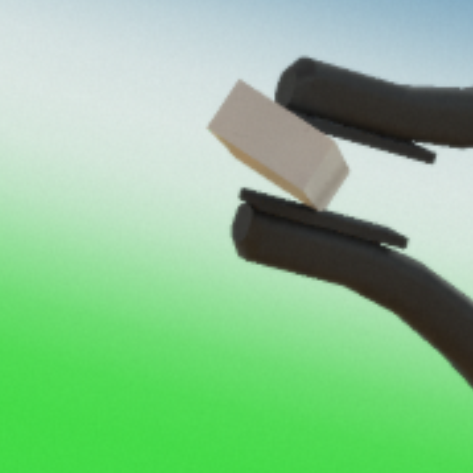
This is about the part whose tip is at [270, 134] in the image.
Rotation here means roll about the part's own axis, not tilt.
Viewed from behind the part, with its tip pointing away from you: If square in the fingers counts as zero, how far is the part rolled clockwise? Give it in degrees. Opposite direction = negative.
-15
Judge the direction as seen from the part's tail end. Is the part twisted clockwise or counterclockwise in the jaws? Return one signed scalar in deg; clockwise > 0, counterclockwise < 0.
-15
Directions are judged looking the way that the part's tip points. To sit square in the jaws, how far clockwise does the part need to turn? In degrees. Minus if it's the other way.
15
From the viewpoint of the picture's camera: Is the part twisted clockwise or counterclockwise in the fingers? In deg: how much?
clockwise, 15°
